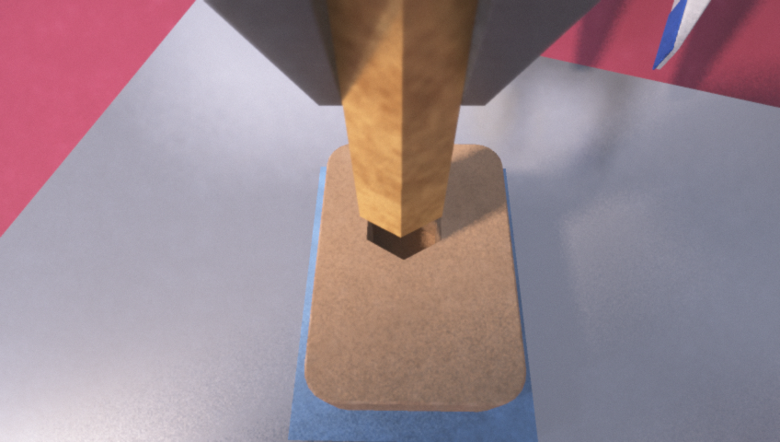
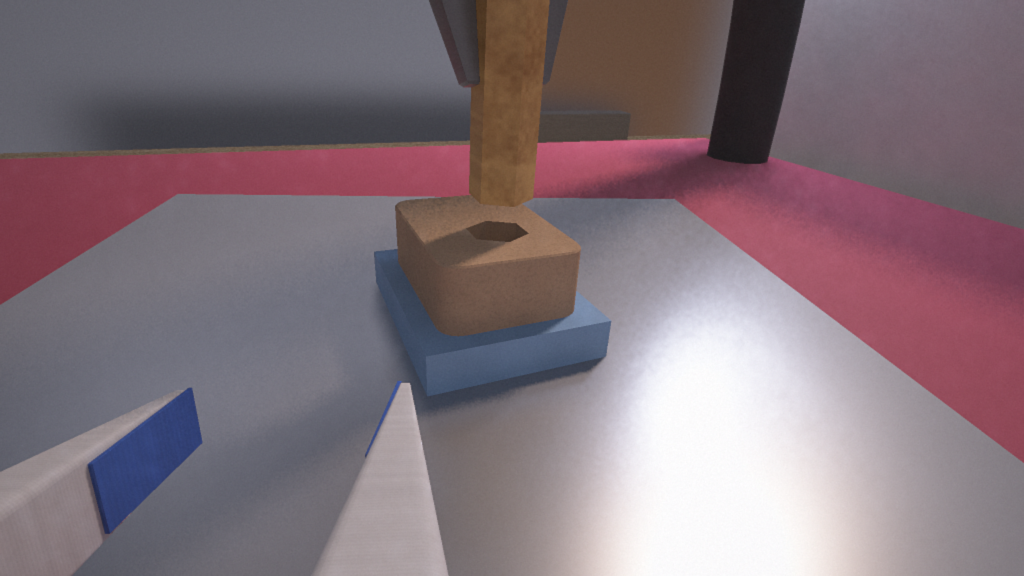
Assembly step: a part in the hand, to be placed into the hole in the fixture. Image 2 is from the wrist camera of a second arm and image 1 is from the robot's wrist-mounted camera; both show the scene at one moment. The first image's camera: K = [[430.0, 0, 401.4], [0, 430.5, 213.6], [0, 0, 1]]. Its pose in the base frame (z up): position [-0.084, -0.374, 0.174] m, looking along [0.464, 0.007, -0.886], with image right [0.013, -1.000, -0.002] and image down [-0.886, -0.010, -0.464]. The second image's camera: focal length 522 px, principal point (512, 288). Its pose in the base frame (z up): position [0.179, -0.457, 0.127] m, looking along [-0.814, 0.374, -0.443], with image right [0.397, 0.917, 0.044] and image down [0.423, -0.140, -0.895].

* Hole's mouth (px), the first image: (404, 220)
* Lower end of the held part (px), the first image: (400, 196)
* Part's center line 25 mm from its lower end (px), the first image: (401, 141)
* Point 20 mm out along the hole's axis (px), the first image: (404, 189)
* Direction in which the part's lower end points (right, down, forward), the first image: [-0.01, 0.51, 0.86]
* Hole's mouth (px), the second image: (497, 230)
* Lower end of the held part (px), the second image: (500, 195)
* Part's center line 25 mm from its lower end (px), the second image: (503, 136)
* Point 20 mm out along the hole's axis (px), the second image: (498, 185)
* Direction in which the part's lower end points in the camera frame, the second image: [-0.06, 0.87, 0.49]
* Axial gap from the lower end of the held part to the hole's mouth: 15.6 mm
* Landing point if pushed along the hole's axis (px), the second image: (499, 230)
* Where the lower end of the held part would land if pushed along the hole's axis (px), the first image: (401, 220)

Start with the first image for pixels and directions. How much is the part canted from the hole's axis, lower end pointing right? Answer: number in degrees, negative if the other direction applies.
0

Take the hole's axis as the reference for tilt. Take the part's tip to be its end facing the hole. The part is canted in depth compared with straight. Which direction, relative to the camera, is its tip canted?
Toward the camera

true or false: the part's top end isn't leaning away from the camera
false

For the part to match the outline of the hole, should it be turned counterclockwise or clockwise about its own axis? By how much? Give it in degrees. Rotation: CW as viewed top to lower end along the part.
Clockwise, 1 degree

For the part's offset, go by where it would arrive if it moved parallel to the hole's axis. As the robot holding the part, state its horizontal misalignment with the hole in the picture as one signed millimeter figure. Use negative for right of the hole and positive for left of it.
+1.0 mm

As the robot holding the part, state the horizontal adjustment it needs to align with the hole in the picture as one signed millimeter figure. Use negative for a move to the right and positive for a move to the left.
-1.0 mm

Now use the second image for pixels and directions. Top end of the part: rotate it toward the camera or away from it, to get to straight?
Away
